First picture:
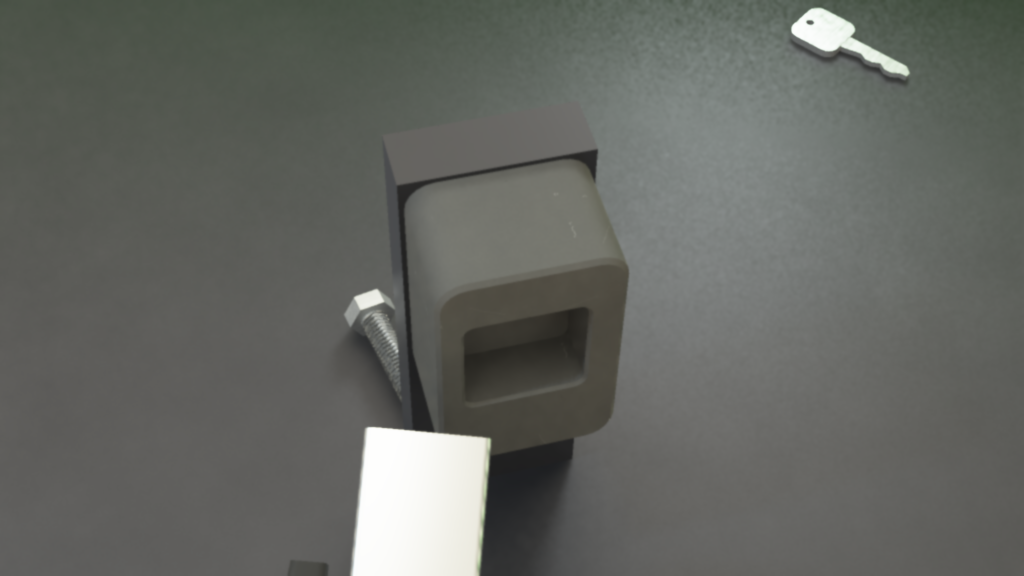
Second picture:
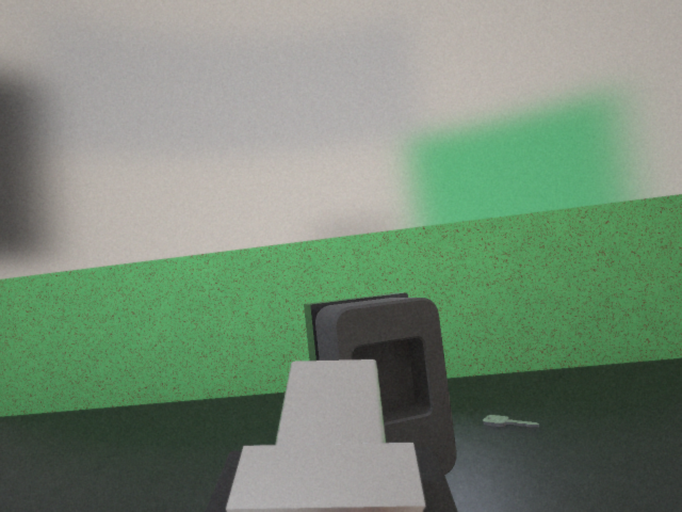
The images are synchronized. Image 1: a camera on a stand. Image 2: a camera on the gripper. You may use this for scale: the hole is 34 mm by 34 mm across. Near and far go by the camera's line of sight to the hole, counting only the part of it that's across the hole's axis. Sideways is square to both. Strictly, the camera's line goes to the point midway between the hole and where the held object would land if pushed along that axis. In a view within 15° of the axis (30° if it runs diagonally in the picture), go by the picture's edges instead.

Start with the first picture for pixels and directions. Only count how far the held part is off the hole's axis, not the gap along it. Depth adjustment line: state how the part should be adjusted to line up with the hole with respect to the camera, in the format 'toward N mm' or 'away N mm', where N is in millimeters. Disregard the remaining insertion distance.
away 9 mm

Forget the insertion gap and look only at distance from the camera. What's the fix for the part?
Move it away from the camera.

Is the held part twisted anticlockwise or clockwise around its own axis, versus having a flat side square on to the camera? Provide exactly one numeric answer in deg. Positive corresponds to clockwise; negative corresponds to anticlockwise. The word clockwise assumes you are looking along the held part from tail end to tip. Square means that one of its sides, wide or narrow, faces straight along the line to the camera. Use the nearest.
0

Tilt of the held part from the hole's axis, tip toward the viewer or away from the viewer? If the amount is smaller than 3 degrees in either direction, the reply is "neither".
Toward

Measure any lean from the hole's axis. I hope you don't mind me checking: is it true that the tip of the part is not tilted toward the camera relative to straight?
No

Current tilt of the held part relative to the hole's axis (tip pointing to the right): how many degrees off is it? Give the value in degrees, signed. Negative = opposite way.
21
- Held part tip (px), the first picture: [427, 440]
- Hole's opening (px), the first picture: [526, 358]
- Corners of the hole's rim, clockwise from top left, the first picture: [464, 332], [590, 307], [584, 382], [465, 407]
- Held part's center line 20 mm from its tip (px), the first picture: [420, 519]
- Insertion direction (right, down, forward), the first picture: [-0.25, -0.75, 0.61]
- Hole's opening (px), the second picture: [393, 381]
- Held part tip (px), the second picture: [335, 395]
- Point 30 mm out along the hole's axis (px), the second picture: [424, 396]
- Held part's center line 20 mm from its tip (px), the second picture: [333, 436]
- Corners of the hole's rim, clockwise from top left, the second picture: [352, 348], [423, 337], [432, 412], [361, 428]
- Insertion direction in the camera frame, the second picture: [-0.27, 0.10, 0.96]
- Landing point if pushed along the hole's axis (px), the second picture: [321, 383]
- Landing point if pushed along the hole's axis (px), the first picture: [409, 372]

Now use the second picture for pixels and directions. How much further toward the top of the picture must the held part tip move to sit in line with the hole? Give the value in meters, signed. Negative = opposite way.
0.017

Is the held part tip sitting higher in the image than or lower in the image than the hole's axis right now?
Lower

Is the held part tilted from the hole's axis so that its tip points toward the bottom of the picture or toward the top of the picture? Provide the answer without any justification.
Up
